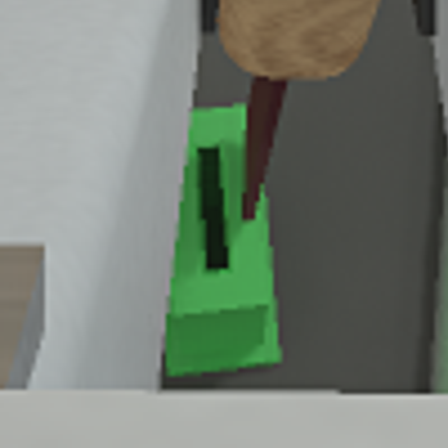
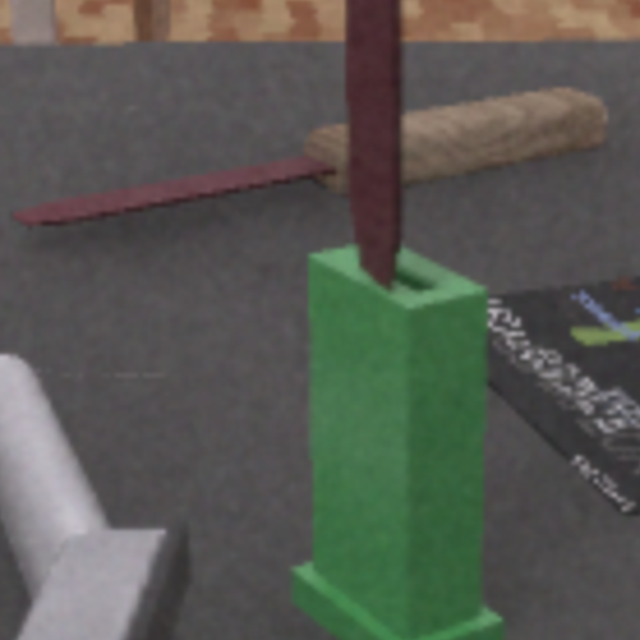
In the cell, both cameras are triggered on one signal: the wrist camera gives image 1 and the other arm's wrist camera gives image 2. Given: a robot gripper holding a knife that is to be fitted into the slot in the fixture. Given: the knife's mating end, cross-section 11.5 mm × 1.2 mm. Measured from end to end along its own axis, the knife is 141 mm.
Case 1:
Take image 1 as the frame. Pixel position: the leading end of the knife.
[245, 185]
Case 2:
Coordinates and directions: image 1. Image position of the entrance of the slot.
[213, 206]
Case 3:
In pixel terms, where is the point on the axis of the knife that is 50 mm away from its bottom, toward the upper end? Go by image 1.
[276, 41]
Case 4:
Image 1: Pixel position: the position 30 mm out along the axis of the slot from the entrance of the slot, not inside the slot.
[210, 155]
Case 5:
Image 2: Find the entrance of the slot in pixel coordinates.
[396, 272]
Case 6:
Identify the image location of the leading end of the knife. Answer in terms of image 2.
[375, 279]
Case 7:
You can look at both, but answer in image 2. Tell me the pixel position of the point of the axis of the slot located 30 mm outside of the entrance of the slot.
[396, 10]
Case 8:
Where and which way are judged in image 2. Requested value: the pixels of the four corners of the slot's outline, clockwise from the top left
[356, 258], [374, 254], [437, 286], [418, 290]
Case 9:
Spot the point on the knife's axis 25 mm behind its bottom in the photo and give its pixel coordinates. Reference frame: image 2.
[373, 66]
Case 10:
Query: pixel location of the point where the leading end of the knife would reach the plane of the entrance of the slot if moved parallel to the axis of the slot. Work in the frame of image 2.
[375, 282]
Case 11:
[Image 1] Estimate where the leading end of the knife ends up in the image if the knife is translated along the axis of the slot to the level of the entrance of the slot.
[245, 185]
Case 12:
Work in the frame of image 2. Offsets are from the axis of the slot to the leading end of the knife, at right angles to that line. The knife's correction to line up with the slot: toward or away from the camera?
Away
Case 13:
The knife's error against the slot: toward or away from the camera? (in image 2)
Toward
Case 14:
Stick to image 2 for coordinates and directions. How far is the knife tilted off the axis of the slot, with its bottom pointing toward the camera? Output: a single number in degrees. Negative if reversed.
-5
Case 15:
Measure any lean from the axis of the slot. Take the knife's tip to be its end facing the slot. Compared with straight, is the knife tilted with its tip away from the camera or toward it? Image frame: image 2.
It's tilted with its tip away from the camera.
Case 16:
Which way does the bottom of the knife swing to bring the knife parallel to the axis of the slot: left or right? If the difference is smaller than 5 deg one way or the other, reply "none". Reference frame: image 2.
none
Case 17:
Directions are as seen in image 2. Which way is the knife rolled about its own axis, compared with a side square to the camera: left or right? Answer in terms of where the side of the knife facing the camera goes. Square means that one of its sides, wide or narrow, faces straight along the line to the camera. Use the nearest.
Right
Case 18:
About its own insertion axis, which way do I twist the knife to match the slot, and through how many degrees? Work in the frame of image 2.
Counterclockwise, through 7 degrees.
